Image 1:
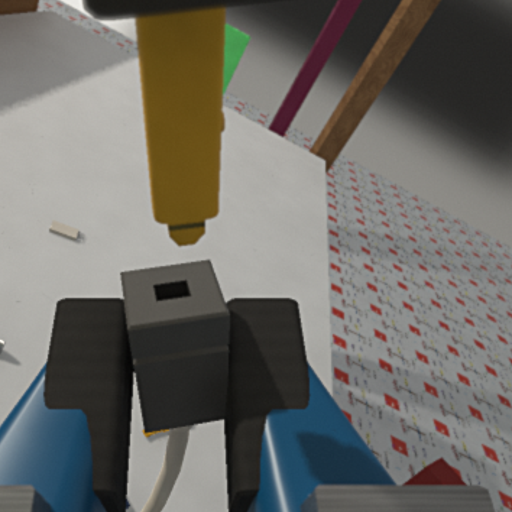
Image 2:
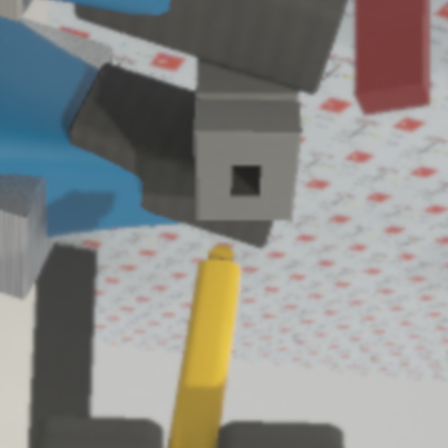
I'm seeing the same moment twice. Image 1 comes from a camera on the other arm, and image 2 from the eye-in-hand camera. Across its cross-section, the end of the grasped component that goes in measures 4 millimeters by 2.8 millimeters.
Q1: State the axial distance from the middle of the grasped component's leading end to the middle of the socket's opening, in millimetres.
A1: 9.2 mm
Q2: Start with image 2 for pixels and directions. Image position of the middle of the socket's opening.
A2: [245, 181]
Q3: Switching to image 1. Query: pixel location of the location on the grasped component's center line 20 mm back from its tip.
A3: [180, 65]
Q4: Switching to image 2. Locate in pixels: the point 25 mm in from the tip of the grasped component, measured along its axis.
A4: [194, 440]
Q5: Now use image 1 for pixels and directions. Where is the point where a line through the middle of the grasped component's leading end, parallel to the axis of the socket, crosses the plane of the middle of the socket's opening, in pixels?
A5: [188, 300]
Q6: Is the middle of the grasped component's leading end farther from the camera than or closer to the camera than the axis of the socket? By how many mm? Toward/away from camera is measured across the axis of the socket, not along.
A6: Closer, 2.3 mm
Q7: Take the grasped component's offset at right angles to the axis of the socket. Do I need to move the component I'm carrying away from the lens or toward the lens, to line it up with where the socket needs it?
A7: I need to move it away from the lens.
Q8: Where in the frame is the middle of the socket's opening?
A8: [171, 290]
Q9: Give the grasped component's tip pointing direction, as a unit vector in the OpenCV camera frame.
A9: [0.03, 0.66, 0.75]
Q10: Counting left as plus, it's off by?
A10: -2.1 mm
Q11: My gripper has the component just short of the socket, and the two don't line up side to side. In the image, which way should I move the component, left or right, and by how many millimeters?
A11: Left, 2.1 mm
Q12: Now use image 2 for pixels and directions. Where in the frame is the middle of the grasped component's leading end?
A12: [223, 250]
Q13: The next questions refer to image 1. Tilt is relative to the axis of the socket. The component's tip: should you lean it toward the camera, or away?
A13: toward
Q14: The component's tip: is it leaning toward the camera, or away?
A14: away
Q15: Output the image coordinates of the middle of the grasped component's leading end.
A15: [185, 241]
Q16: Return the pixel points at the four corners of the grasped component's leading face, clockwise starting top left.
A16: [177, 239], [192, 237], [194, 244], [178, 246]
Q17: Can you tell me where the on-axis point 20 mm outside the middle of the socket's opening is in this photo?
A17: [161, 146]
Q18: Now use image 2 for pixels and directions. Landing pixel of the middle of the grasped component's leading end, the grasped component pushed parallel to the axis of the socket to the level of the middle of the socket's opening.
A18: [223, 192]
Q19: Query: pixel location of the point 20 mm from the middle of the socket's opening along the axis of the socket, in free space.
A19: [247, 315]
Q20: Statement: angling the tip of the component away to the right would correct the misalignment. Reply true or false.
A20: false
